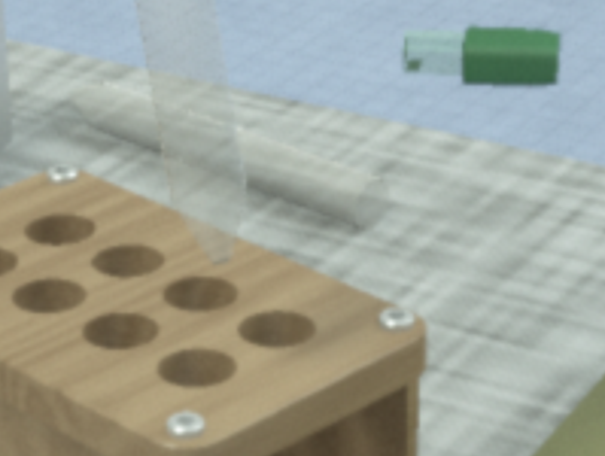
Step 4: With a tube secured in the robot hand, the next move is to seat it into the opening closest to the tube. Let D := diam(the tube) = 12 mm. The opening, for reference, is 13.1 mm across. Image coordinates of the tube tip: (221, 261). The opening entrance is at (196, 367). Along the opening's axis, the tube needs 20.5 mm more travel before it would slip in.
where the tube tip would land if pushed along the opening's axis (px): (224, 374)
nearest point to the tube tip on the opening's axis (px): (193, 255)
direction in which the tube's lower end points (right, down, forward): [0.18, 0.97, 0.17]
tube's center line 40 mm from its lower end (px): (176, 12)
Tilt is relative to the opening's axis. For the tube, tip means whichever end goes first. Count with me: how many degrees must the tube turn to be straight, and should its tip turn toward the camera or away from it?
16.1 degrees, away from the camera.
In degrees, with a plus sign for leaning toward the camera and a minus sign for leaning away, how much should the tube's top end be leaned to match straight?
+16.1°
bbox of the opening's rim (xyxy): [156, 348, 236, 387]
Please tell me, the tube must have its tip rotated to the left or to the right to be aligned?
To the left.
